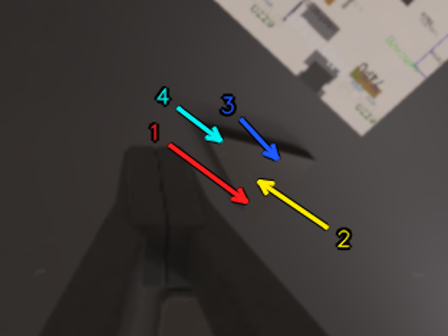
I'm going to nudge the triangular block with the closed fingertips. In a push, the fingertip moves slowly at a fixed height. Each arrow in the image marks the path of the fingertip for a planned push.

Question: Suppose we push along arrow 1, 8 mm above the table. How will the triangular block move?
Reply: It slides, and turns counterclockwise by about 15° (seen from above).
